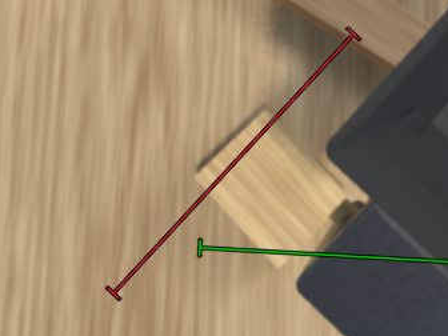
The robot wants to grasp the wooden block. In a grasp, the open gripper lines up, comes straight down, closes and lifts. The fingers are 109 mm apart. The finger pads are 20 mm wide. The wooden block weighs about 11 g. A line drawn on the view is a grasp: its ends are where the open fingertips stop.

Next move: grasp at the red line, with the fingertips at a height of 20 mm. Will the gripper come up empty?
Yes
